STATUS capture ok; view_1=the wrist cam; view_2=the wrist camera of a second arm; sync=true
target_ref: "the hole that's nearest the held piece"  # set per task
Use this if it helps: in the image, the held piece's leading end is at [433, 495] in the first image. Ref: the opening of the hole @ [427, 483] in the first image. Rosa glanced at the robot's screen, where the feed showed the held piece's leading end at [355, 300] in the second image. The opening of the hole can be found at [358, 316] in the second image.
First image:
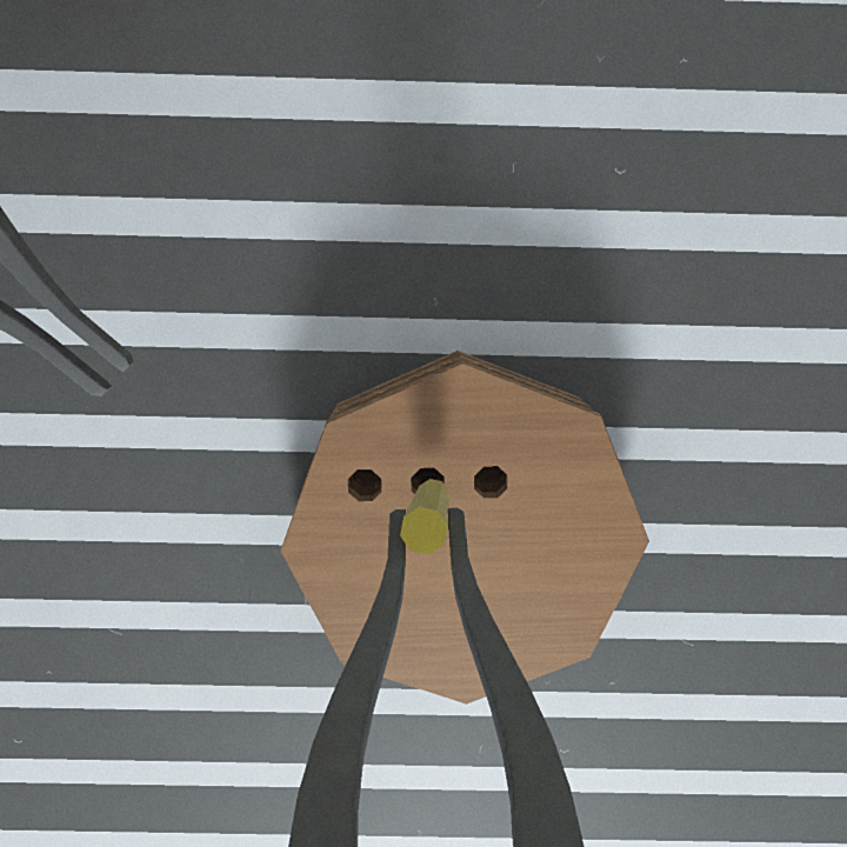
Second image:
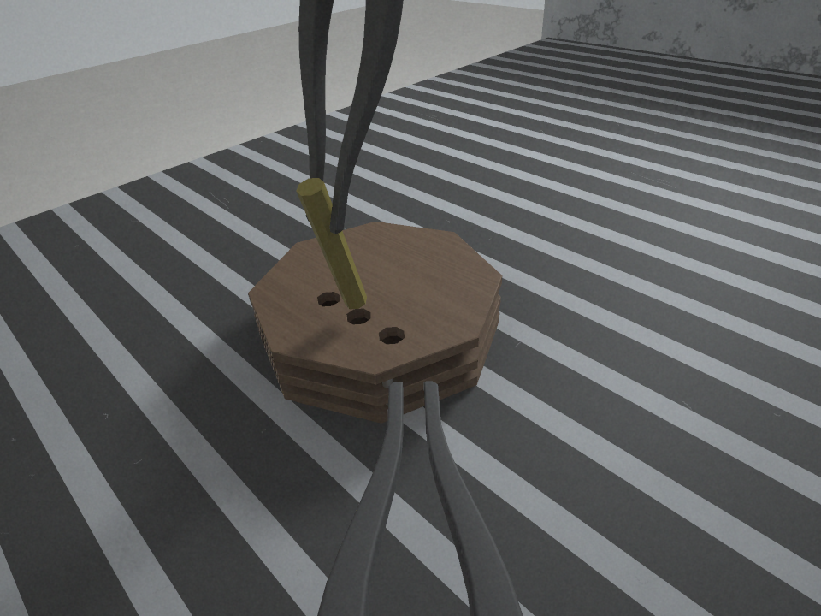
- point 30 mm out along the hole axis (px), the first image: [428, 517]
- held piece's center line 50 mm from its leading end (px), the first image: [427, 518]
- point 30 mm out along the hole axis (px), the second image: [351, 265]
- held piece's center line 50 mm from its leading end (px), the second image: [324, 223]
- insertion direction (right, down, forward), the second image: [0.05, 0.78, 0.62]
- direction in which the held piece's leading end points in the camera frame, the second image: [0.18, 0.62, 0.76]
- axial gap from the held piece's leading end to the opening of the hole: 8.2 mm
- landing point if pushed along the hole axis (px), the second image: [357, 313]
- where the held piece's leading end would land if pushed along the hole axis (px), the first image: [432, 486]

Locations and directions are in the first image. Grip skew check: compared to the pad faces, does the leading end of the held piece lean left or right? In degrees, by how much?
right, 3 deg

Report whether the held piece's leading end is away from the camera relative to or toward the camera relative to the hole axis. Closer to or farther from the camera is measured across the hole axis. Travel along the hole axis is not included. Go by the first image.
away

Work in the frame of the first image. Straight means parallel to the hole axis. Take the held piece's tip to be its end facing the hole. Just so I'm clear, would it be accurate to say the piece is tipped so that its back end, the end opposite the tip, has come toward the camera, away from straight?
Yes

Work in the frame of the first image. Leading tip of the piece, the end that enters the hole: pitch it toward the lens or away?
Toward the lens

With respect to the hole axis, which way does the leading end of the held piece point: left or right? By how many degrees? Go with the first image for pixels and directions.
right, 2 deg

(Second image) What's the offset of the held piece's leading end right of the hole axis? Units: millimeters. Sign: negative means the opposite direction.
-0.2

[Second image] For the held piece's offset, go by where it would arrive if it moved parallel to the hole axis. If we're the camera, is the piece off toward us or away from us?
away from us

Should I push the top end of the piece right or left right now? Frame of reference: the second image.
Right
